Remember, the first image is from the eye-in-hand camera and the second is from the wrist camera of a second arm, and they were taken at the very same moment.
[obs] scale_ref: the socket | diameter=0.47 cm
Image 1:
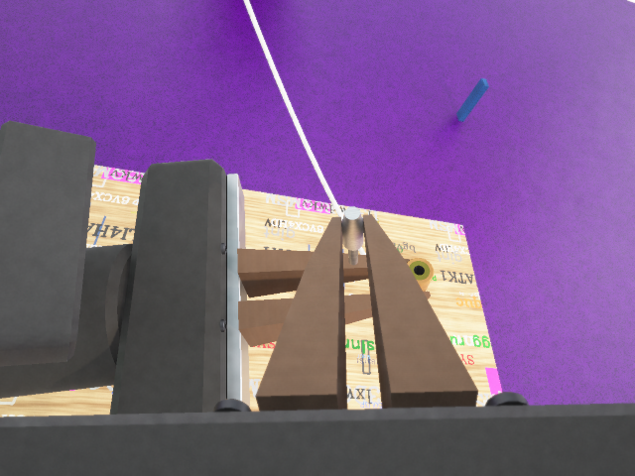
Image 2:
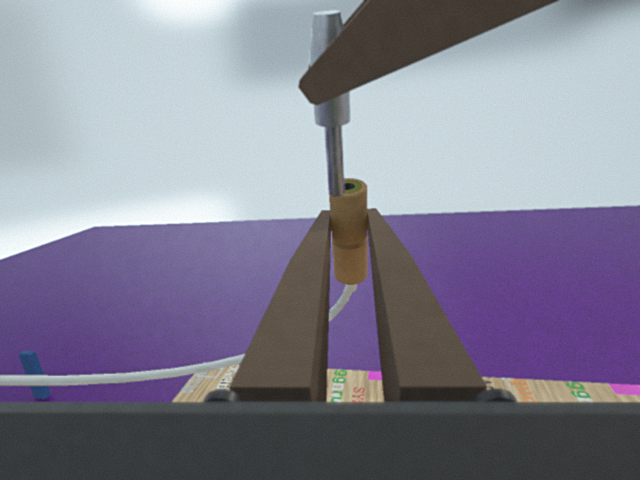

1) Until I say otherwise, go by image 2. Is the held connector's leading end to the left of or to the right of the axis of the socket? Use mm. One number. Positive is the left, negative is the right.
3.2
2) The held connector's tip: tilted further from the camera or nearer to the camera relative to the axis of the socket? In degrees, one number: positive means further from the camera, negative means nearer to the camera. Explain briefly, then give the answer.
Tip at [336, 194]
30 mm back along its center line: [329, 60]
If it were straight, that would be at [329, 60]
The difference has a component of 0.2 px nearer to the camera
At about 1.09 px/mm, that's 0.2 / 1.09 = 0.2 mm
Its back end leans asin(0.2 / 30) = 0° that way
Answer: 0
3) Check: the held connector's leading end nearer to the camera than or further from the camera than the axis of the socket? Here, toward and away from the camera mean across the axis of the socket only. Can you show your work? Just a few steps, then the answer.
Image 2: tip at [336, 194], socket at [347, 186]
Image 1: tip at [353, 261], socket at [419, 270]
Let g be the gap along the axis, d the offset away from image 2's camera, and s the offset to the right in image 2
s ≈ -3.2 mm
In image 2 it looks -1.7 mm out along the axis: 0.88 g + 0.48 d + 0.01 s = -1.7
In image 1 it looks -25.7 mm across the axis (right is positive): 0.84 d + 0.55 s = -25.7
Solving: g = 13.6 mm, d = -28.5 mm
Answer: Nearer
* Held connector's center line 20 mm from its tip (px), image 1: [353, 238]
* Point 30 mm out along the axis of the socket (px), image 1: [431, 238]
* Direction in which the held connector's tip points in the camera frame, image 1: [0.09, 0.47, 0.88]
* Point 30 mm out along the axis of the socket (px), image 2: [344, 90]
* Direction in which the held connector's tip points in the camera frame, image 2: [0.08, 0.80, 0.60]
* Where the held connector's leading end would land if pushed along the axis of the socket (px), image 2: [339, 239]
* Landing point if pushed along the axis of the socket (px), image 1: [353, 273]
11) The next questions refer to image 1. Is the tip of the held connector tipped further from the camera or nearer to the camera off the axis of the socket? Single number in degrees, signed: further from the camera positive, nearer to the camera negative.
0
